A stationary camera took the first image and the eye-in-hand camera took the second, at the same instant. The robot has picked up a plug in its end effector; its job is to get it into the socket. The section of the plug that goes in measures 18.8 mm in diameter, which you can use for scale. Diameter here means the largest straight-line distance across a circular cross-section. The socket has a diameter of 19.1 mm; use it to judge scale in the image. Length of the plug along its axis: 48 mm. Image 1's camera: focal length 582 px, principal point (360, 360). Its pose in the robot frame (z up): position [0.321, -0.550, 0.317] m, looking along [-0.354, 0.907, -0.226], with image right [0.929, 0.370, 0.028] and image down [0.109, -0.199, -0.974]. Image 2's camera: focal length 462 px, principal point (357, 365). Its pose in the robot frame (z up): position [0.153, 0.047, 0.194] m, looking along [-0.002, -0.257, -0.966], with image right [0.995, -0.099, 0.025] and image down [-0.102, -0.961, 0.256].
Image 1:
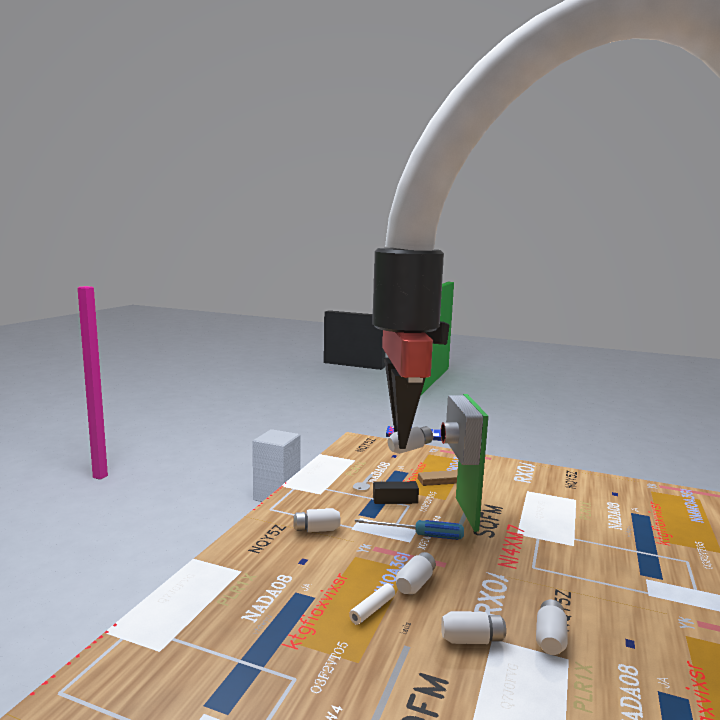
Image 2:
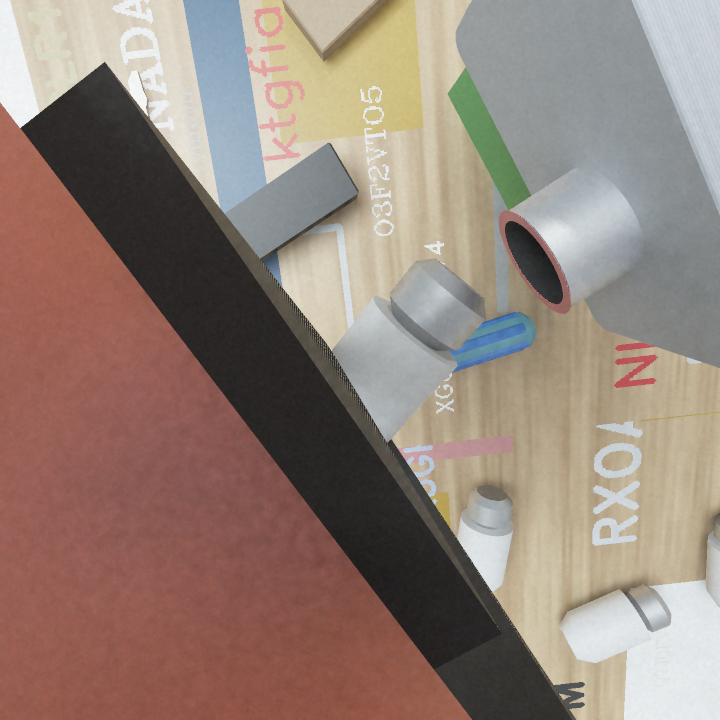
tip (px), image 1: (430, 433)
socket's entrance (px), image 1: (443, 432)
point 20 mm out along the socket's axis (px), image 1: (424, 433)
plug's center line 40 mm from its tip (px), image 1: (397, 442)
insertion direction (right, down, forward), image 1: [1.00, 0.01, 0.10]
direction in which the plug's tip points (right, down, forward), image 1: [0.90, -0.19, 0.39]
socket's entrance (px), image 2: (532, 263)
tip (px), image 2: (459, 278)
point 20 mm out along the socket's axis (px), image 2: (445, 317)
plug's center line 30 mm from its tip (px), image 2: (369, 384)
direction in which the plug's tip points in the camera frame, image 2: [0.60, -0.74, -0.31]
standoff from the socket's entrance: 13 mm
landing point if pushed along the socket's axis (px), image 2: (516, 242)
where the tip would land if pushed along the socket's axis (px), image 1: (442, 433)
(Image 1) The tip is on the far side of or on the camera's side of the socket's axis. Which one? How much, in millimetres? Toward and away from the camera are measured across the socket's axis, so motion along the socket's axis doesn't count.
far side, 5 mm
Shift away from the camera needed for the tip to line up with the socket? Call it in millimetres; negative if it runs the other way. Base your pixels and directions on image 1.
-5
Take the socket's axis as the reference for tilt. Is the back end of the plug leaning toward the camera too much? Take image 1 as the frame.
Yes
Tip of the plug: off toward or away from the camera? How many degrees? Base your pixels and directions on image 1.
Away, 16°
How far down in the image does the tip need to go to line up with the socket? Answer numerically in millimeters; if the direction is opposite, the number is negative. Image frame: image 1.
-1
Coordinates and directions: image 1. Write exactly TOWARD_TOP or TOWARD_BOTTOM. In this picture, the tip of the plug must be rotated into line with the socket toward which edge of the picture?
TOWARD_BOTTOM
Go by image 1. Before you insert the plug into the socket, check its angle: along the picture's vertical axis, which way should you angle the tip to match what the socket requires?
Down
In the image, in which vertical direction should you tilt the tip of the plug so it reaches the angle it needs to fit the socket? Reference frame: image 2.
Down
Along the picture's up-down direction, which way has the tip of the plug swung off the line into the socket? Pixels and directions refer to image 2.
Upward
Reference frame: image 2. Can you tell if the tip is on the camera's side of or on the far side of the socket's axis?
far side
